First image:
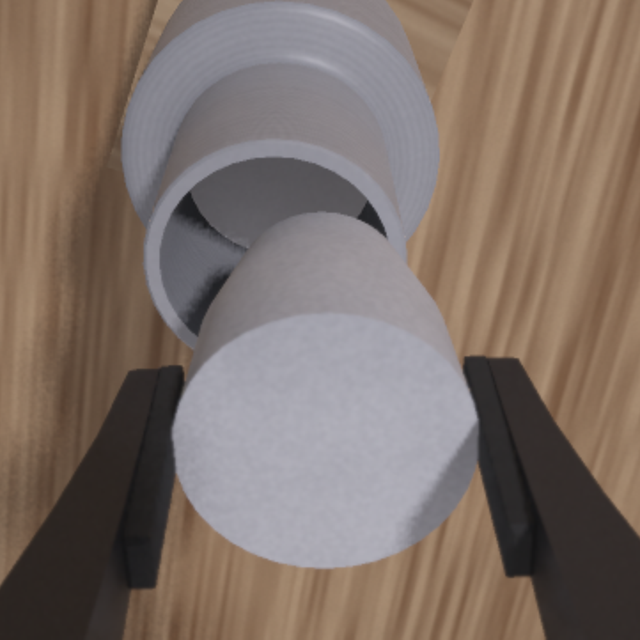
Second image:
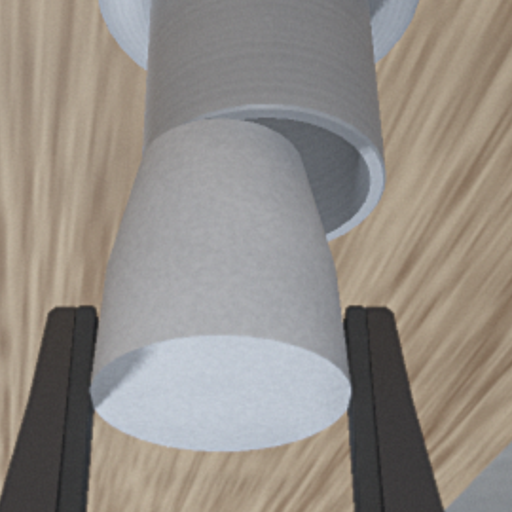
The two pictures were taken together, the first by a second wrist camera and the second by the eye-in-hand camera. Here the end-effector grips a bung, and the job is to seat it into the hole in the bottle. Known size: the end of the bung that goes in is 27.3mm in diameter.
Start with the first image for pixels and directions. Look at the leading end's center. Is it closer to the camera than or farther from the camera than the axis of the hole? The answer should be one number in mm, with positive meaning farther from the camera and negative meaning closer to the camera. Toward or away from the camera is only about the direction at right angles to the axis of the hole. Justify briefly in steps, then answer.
The first image: leading end at [320, 290], hole at [275, 265]
The second image: leading end at [221, 172], hole at [263, 188]
Let g be the gap along the axis, d the offset away from the first image's camera, and s the offset to the right in the first image
s ≈ 5.6 mm
In the first image it looks 2.8 mm out along the axis: 0.44 g + 0.89 d - 0.04 s = 2.8
In the second image it looks -2.2 mm out along the axis: 0.8 g - 0.6 d - 0.05 s = -2.2
Solving: g = 0.1 mm, d = 3.3 mm
So: 3.3

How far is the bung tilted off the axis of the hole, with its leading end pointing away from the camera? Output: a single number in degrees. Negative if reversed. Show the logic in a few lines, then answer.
If it were straight, the bung would be seen about 28° from end-on
It's seen about 28° from end-on
Its rear end leans 28 - 28 = 0°
So: 0
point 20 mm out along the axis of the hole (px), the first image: [270, 351]
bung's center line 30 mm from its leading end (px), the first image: [325, 436]
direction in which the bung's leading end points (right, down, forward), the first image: [-0.01, -0.40, 0.92]
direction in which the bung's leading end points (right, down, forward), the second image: [0.00, -0.84, 0.54]
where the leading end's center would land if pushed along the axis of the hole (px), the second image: [221, 171]
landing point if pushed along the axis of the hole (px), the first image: [320, 289]

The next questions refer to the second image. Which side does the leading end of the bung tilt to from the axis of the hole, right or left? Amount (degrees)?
0°
